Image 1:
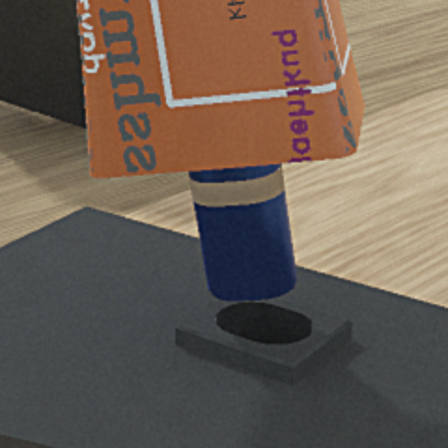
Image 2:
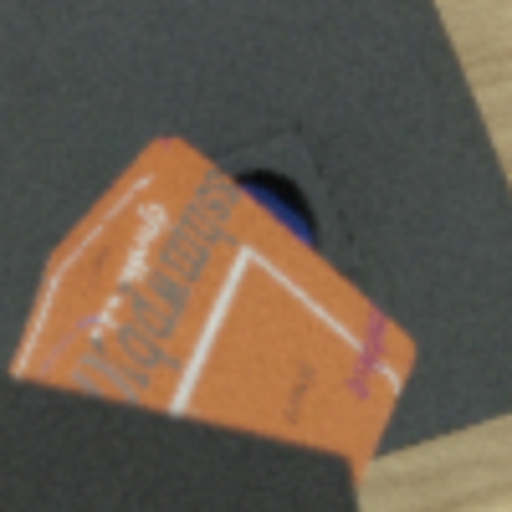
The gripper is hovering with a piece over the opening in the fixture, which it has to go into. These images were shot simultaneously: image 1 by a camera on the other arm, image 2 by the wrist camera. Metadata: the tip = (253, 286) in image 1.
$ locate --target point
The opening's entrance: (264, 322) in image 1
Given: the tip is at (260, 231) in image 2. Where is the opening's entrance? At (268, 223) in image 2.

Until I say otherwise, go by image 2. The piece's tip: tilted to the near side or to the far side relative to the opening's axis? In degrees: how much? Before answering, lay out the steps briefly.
If it were straight, the piece would be seen about 26° from end-on
It's seen about 23° from end-on
Its tail end leans 26 - 23 = 3° to the near side, so its tip points to the far side
=> far side, 3°
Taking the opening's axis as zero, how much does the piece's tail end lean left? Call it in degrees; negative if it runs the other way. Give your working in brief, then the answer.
Tip at (260, 231)
30 mm back along its center line: (209, 363)
If it were straight, that would be at (255, 387)
The difference has a component of 46.7 px left
At about 11.91 px/mm, that's 46.7 / 11.91 = 3.9 mm
Its tail end leans asin(3.9 / 30) = 7° that way, so its tip points right
=> +7
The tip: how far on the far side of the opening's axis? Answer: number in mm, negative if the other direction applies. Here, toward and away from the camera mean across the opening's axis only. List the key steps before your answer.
Image 2: tip at (260, 231), opening at (268, 223)
Image 1: tip at (253, 286), opening at (264, 322)
Let g be the gap along the axis, d the offset away from image 2's camera, and s the offset to the right in image 2
s ≈ -0.8 mm
In image 2 it looks 0.8 mm out along the axis: 0.43 g + 0.9 d = 0.8
In image 1 it looks 4.4 mm out along the axis: 0.89 g - 0.39 d + 0.24 s = 4.4
Solving: g = 4.6 mm, d = -1.3 mm
=> -1.3
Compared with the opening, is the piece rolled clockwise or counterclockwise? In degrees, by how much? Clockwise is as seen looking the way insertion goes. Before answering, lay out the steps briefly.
Across its tip, its midline runs from (221, 197) to (299, 264)
Matched to the opening, that would run from (239, 186) to (281, 275)
So it's rolled about 25° counterclockwise
=> counterclockwise, 25°
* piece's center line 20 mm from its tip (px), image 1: (229, 133)
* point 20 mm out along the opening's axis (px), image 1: (265, 169)
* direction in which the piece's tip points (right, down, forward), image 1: [0.17, 0.92, 0.36]
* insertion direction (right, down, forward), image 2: [0.07, -0.66, 0.75]
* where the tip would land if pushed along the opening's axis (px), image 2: (261, 212)
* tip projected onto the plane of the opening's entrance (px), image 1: (253, 319)
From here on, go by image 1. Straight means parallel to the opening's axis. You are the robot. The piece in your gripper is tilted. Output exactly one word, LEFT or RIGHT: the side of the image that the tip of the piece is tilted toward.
RIGHT
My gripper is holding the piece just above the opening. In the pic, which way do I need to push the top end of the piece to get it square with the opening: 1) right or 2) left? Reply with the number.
1
